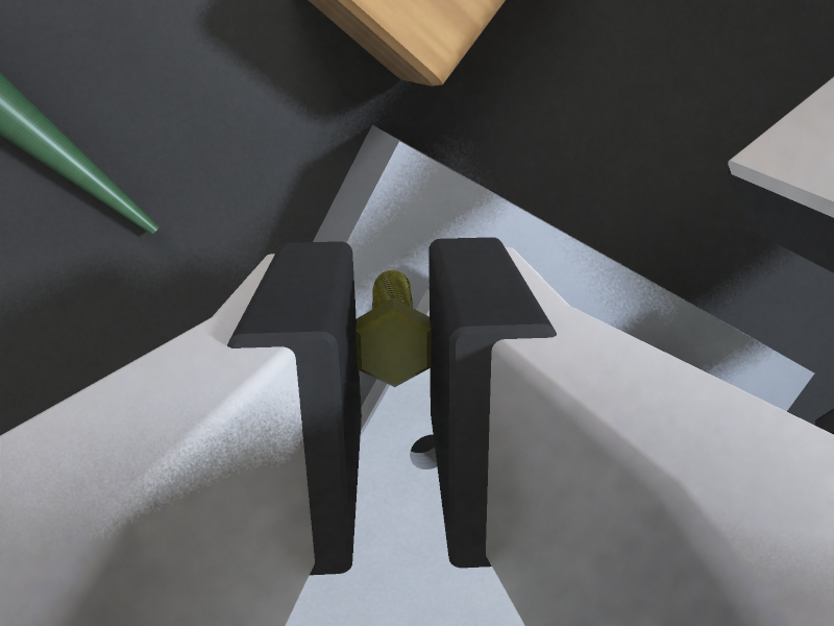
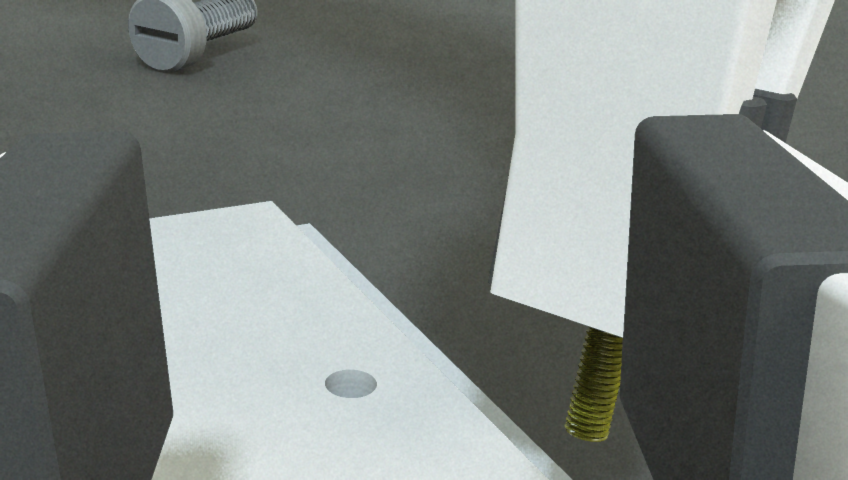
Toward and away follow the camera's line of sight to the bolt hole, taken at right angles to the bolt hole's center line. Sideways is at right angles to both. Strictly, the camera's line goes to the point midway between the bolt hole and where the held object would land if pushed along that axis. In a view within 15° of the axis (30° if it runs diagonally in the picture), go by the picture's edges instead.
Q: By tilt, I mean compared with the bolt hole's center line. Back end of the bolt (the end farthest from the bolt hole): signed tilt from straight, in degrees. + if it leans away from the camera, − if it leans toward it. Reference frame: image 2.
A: 10°

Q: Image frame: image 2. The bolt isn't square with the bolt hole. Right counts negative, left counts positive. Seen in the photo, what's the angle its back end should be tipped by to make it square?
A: 5°

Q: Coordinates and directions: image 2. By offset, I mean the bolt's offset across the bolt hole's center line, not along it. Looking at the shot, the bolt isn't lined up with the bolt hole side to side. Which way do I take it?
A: Left

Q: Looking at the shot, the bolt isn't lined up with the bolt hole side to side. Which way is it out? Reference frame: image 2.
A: Right

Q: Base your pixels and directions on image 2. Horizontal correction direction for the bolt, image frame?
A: left

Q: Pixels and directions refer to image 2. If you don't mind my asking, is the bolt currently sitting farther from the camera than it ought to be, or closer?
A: closer

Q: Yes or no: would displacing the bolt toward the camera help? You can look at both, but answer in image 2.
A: No
